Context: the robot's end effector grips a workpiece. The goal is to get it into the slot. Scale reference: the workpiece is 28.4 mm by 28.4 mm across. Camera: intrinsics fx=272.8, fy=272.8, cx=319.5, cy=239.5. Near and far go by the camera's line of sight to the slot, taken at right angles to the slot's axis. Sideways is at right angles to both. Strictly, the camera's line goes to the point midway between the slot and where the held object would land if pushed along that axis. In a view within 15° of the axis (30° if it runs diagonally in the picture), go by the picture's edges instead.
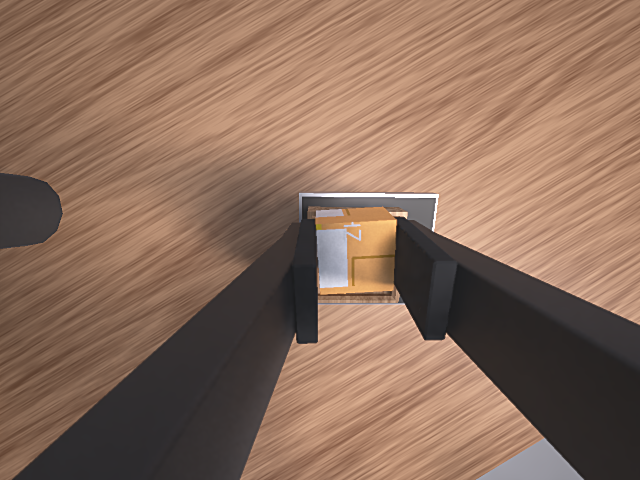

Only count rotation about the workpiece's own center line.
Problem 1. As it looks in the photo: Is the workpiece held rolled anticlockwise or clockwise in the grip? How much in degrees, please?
anticlockwise, 1.9°

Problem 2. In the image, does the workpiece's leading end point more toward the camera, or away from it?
away
